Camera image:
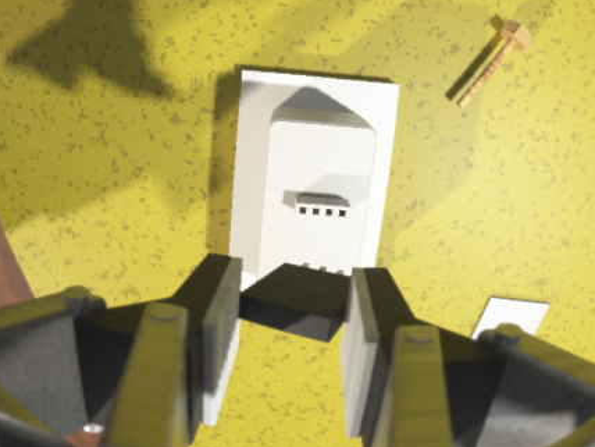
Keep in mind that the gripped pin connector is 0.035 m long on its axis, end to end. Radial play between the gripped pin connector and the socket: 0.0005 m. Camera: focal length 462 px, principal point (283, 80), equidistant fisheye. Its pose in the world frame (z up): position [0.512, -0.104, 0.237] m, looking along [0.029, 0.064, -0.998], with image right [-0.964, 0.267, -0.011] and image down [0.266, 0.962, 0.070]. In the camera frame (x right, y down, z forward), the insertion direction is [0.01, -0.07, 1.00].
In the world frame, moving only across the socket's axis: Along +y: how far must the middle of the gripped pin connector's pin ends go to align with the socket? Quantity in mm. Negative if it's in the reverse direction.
1.6

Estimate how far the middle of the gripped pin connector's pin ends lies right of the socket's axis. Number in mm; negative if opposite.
-0.6

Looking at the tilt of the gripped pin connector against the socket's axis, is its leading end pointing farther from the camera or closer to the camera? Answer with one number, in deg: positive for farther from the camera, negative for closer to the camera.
14

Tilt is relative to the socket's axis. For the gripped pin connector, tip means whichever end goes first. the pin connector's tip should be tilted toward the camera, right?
yes
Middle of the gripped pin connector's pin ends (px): (332, 270)
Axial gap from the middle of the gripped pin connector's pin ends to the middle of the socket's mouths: 51.7 mm

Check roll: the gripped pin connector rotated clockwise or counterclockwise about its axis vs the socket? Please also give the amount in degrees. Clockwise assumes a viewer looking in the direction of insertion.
1° counterclockwise
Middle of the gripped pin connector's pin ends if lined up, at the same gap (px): (335, 275)

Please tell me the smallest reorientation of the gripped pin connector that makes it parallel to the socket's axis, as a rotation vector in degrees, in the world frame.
[-14, -19, 0]

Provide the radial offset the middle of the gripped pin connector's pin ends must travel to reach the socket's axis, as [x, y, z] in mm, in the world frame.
[-0.5, 1.6, 0.0]
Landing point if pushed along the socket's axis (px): (320, 208)
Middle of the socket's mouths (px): (322, 212)
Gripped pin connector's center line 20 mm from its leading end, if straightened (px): (339, 308)
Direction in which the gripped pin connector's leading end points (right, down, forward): [0.39, 0.08, 0.92]

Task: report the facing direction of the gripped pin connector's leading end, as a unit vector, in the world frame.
[-0.33, 0.24, -0.91]

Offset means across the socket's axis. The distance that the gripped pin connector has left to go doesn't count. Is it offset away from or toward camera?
Toward

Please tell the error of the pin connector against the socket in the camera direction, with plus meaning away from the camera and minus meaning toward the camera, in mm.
-1.5 mm
